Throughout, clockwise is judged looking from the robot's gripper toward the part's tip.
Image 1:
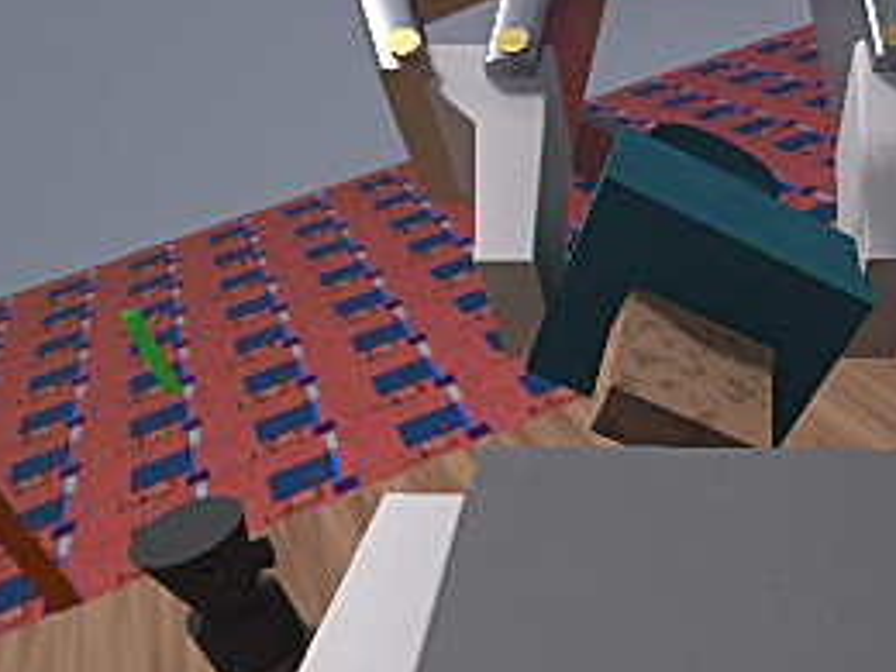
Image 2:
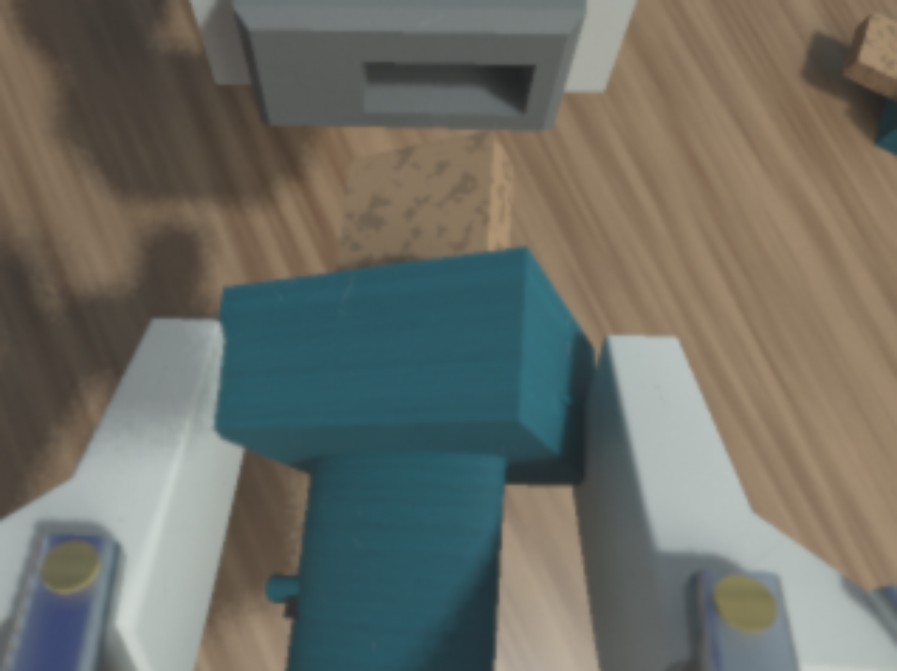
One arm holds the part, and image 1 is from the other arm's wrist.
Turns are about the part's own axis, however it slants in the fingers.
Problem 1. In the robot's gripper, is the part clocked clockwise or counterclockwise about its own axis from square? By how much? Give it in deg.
counterclockwise, 26°

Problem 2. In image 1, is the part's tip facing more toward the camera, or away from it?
toward

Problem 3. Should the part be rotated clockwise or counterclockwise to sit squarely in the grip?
clockwise
